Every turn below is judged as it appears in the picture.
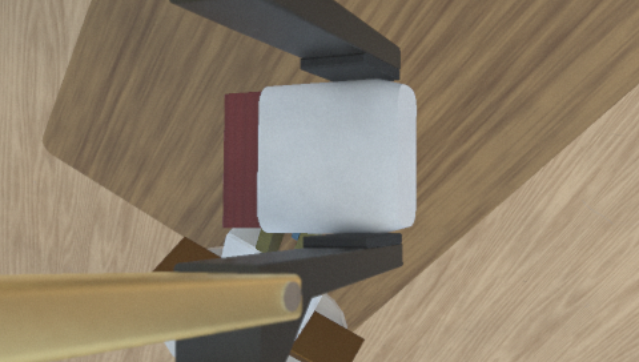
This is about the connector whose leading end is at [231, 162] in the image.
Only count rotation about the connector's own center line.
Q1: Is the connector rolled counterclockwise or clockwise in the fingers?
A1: clockwise
